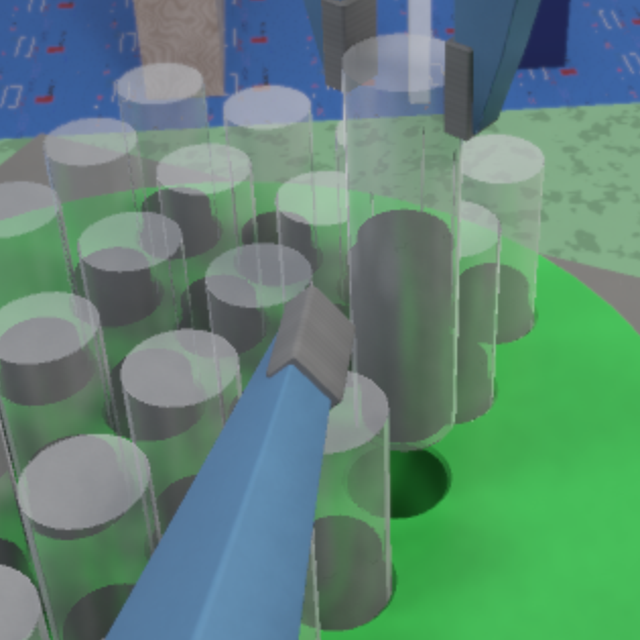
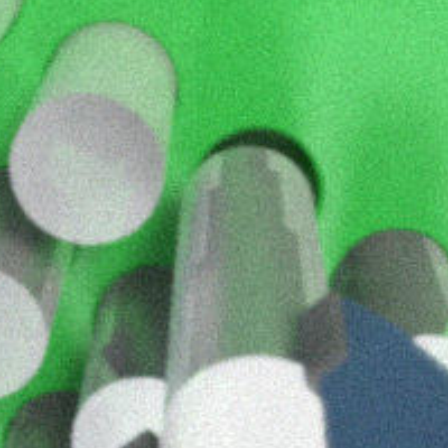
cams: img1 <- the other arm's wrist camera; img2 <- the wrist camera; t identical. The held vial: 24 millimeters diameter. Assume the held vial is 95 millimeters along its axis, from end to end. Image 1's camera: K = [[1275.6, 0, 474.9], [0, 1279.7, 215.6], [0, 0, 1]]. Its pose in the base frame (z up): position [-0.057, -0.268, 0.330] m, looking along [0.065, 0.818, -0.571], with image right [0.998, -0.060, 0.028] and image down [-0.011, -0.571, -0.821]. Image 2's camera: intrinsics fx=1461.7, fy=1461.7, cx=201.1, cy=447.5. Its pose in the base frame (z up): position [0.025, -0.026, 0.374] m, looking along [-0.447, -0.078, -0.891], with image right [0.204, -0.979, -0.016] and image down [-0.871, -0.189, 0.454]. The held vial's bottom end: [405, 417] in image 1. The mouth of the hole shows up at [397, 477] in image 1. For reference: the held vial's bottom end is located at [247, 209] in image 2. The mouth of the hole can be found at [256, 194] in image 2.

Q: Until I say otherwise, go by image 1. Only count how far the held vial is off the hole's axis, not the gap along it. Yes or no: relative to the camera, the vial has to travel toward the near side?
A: Yes
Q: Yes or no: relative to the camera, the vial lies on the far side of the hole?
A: Yes
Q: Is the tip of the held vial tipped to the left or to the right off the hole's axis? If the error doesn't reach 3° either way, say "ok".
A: ok
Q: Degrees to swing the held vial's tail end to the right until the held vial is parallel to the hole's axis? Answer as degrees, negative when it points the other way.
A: 0
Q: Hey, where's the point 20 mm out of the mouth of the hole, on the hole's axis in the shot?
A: [396, 417]
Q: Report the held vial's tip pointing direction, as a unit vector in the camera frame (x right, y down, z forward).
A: [-0.03, 0.82, 0.57]
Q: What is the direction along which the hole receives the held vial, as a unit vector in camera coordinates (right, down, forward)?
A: [-0.03, 0.82, 0.57]
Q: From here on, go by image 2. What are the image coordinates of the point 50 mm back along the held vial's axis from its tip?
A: [251, 312]
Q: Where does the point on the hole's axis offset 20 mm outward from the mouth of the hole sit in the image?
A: [258, 227]
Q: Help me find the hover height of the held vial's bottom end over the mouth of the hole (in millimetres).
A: 17.4 mm
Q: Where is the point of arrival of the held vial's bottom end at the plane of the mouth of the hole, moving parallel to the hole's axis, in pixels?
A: [246, 181]
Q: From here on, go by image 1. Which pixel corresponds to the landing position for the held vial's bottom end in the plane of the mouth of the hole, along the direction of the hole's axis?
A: [405, 469]
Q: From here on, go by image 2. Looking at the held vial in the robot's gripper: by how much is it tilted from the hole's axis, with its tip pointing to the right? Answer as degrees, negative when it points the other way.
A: 0
